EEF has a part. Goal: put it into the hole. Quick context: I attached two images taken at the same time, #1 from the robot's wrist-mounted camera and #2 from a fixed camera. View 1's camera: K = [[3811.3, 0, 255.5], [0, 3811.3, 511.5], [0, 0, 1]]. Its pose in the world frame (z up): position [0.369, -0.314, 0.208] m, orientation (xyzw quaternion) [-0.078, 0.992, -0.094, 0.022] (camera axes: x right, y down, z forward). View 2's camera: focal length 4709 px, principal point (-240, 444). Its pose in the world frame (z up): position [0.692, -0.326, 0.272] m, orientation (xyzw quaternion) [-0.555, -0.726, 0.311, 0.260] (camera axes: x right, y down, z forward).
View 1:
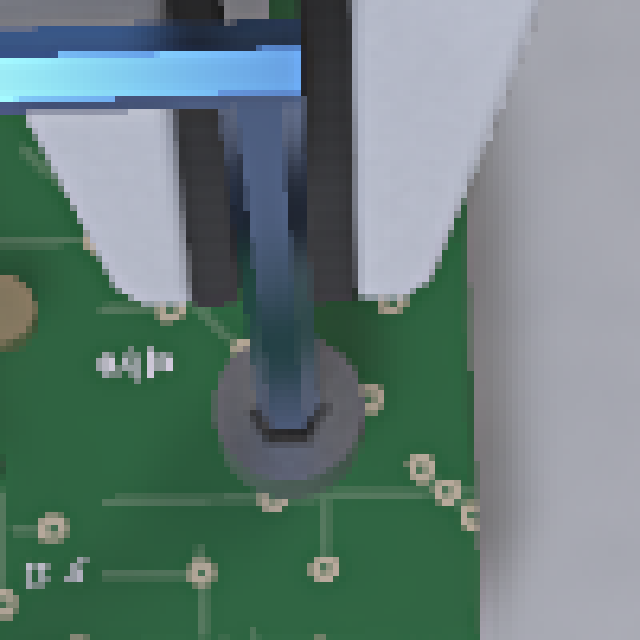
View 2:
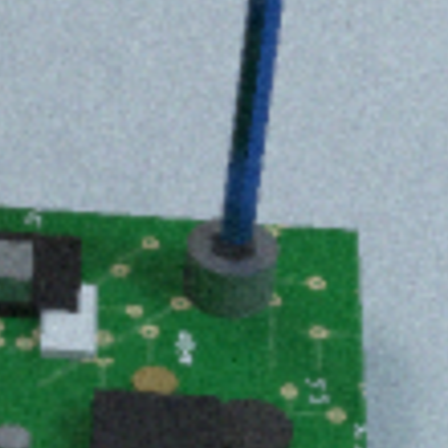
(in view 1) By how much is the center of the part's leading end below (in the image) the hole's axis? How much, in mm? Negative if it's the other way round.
0
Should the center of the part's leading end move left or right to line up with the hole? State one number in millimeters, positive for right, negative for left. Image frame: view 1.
0
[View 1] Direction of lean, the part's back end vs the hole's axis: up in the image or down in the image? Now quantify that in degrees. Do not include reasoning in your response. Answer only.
0°
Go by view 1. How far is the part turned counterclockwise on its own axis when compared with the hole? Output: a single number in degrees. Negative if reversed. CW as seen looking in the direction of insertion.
0
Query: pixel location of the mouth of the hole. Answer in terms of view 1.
(288, 406)
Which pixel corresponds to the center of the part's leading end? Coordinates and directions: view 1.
(287, 404)
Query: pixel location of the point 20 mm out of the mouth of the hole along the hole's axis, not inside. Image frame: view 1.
(280, 313)
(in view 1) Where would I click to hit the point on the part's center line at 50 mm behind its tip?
(261, 119)
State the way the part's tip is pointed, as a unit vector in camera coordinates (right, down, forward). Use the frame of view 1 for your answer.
[0.03, 0.19, 0.98]
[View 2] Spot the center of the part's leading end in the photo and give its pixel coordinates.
(236, 235)
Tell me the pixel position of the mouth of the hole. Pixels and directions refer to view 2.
(232, 246)
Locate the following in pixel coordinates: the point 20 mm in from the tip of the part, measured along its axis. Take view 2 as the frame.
(259, 48)
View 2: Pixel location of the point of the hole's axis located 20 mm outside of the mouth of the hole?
(256, 60)
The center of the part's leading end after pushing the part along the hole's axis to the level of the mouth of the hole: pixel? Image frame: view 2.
(234, 246)
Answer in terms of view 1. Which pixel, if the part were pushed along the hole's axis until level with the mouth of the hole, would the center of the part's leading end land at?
(288, 409)
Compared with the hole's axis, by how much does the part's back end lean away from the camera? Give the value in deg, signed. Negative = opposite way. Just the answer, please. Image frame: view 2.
0
